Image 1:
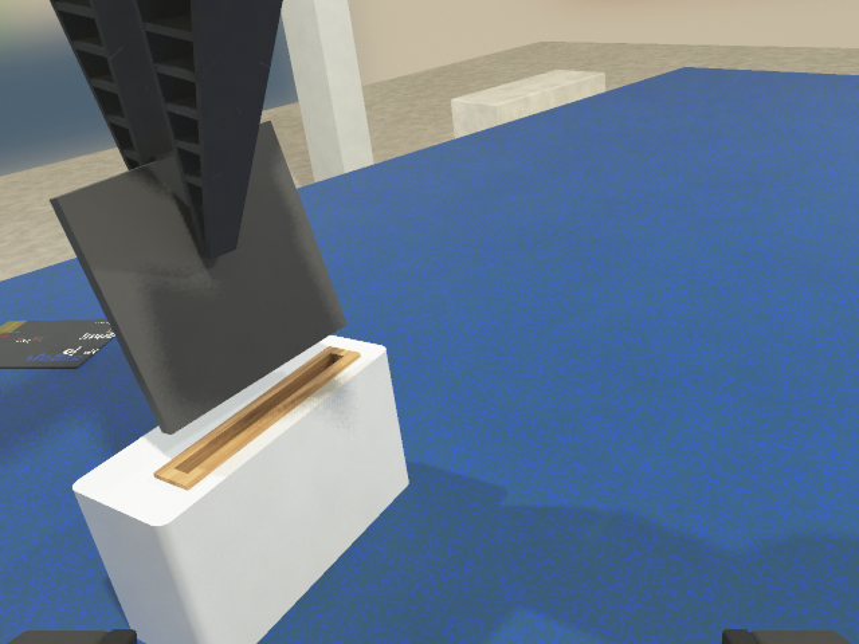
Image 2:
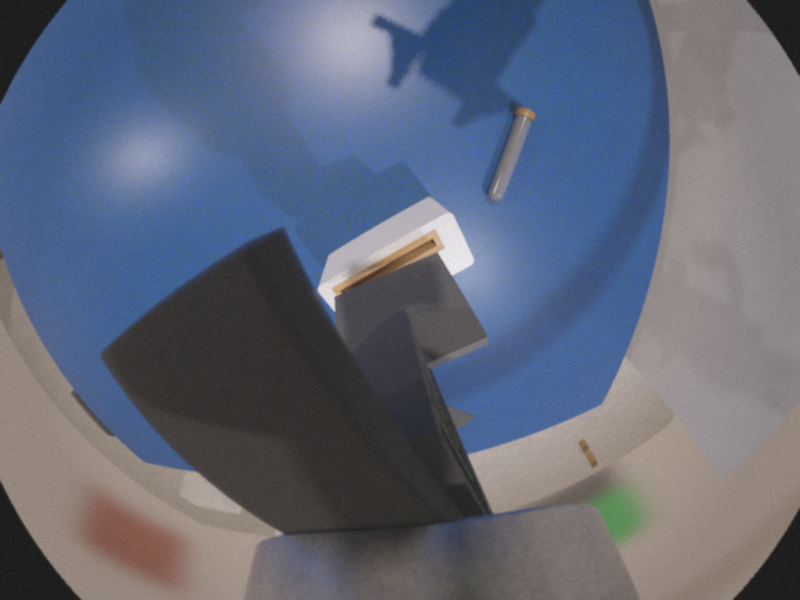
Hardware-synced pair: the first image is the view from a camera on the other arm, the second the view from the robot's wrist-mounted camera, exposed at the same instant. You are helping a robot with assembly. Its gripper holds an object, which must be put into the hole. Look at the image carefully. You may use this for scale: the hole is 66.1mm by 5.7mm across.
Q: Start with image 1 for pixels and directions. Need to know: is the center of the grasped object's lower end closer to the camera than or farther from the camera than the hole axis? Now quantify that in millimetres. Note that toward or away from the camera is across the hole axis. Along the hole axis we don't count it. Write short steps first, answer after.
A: Image 1: leading end at (262, 374), hole at (267, 406)
Image 2: leading end at (386, 277), hole at (387, 268)
Let g be the gap along the axis, d the offset away from image 1's camera, and s the offset to the right in image 1
s ≈ 1.1 mm
In image 1 it looks 9.3 mm out along the axis: 0.87 g + 0.5 d = 9.3
In image 2 it looks 4.7 mm out along the axis: 0.42 g + 0.87 d - 0.27 s = 4.7
Solving: g = 10.2 mm, d = 0.8 mm
So: Farther, 0.8 mm

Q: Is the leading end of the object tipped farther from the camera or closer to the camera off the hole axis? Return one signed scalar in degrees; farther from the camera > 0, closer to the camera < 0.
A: -10

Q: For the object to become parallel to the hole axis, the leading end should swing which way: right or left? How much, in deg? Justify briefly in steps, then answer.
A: Leading end at (262, 374)
50 mm back along its center line: (193, 211)
If it were straight, that would be at (220, 210)
The difference has a component of 26.8 px left
At about 3.88 px/mm, that's 26.8 / 3.88 = 6.9 mm
Its back end leans asin(6.9 / 50) = 8° that way, so its leading end points right
So: Left, 8 deg

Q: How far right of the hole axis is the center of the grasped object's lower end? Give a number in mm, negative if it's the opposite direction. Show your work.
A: Leading end at (262, 374), hole at (267, 406)
Gap along the axis ≈ 10.3 mm
Pushed straight in, it lands at (270, 404)
Its miss has a component of 3.9 px right
Scale that way ≈ 3.48 px/mm
Offset = 3.9 / 3.48 = 1.1 mm
So: +1.1

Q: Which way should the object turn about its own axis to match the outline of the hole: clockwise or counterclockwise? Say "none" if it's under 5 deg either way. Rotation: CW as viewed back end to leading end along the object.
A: Counterclockwise
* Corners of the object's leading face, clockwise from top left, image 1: (162, 433), (337, 324), (347, 324), (171, 435)
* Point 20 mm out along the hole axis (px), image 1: (251, 347)
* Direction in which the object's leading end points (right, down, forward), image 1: [0.30, 0.90, 0.32]
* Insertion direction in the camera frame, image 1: [0.13, 0.89, 0.44]
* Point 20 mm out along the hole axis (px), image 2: (389, 283)
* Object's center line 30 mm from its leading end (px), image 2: (397, 312)
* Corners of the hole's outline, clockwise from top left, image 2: (339, 291), (433, 238), (437, 246), (344, 297)
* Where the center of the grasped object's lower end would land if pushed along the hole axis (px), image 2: (385, 269)

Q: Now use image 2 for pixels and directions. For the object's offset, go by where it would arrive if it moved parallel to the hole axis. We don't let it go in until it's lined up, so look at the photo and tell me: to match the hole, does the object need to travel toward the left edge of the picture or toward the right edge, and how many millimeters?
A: Toward the right edge, 1.3 mm

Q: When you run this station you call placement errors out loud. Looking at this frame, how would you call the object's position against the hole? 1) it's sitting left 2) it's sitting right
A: 1
